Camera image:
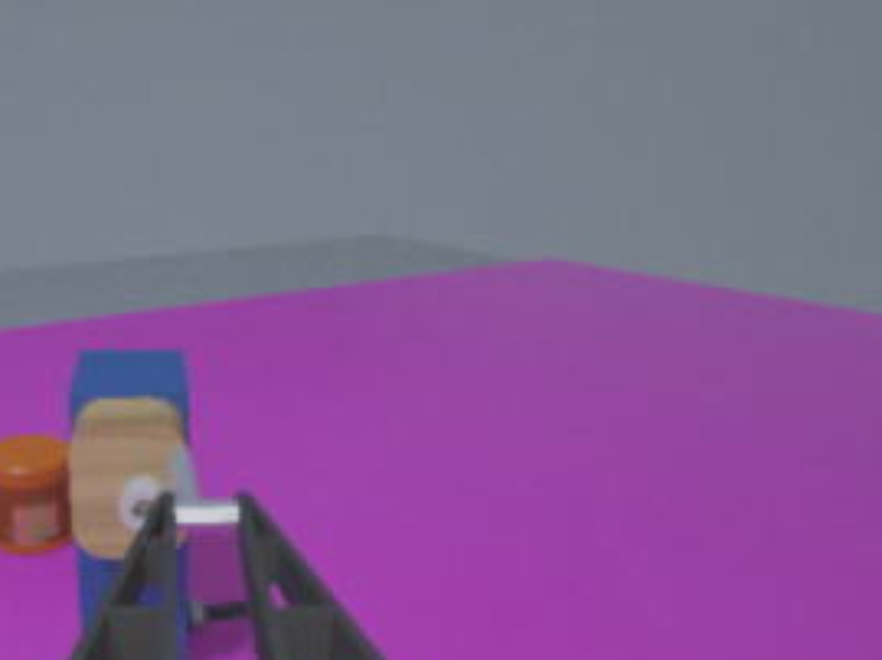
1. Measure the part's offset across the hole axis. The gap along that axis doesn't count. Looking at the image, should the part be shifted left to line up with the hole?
Yes

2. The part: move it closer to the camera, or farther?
Farther
